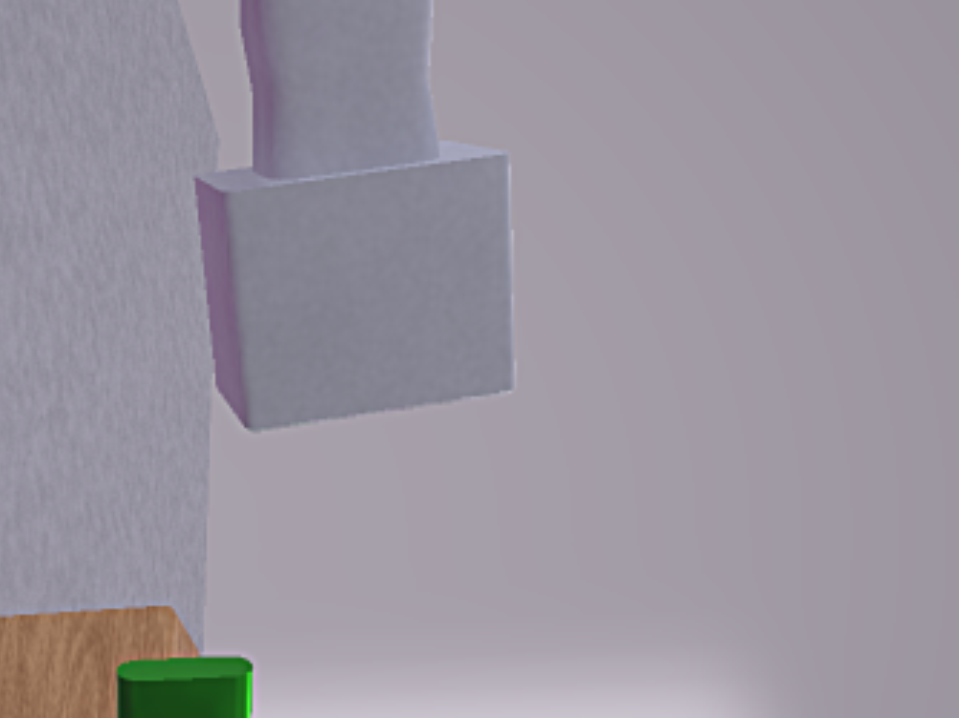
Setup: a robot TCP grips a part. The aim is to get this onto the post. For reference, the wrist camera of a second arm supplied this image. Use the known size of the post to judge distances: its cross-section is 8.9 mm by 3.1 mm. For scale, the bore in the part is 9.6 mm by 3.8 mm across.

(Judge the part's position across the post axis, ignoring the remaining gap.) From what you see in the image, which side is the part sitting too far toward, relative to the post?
The right
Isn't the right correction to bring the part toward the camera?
Yes
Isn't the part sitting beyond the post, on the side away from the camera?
Yes
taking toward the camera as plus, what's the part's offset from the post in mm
-20.9 mm
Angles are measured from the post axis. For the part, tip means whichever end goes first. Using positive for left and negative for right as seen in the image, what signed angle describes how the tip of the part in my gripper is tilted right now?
-7°
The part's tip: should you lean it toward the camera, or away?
toward
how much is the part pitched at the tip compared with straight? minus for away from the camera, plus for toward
-2°
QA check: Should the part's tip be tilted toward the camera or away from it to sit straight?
The tip should be tilted 2° toward the camera.
